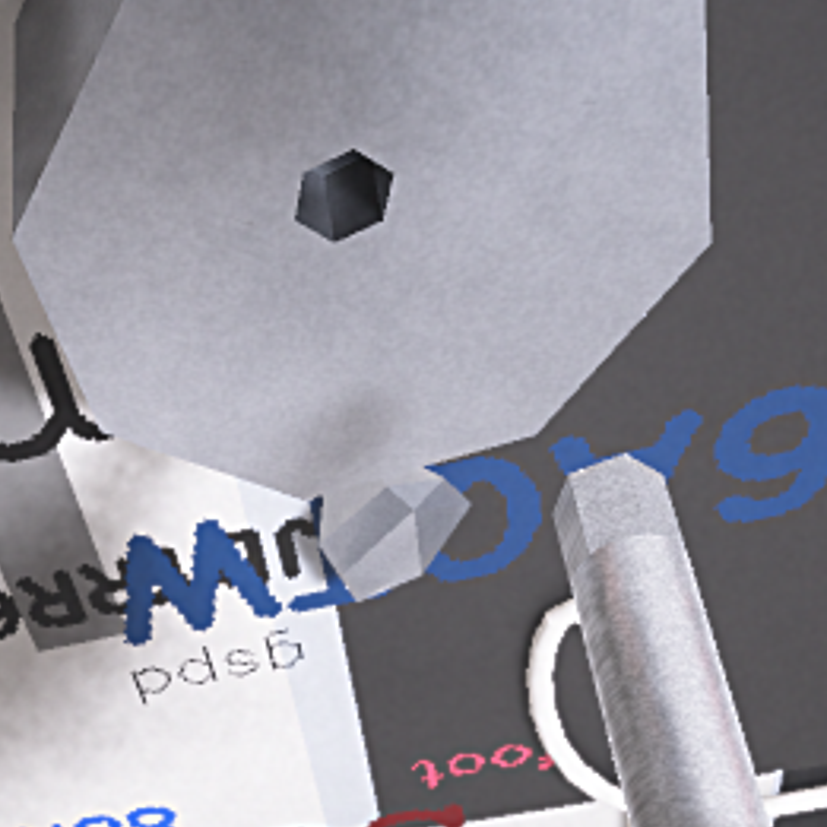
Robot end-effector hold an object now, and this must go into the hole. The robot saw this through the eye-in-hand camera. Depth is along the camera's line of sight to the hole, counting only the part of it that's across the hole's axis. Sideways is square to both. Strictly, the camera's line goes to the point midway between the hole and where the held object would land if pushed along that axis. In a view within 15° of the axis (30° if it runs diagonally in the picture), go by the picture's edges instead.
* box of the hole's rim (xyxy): [295, 151, 392, 240]
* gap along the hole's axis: 35.9 mm
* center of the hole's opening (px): [343, 197]
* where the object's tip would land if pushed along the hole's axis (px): [534, 235]

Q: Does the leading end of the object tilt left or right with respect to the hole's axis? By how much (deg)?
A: 0°

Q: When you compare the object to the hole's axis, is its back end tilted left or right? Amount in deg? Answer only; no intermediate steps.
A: 0°

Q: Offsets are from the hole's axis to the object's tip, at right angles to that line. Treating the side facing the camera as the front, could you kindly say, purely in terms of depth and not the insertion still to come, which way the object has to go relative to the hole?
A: Toward the front

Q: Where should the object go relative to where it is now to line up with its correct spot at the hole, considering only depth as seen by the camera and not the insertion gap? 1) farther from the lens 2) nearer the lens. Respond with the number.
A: 2
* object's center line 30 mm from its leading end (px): [682, 766]
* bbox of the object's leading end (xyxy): [560, 457, 651, 521]
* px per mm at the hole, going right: 10.8
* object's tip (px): [605, 490]
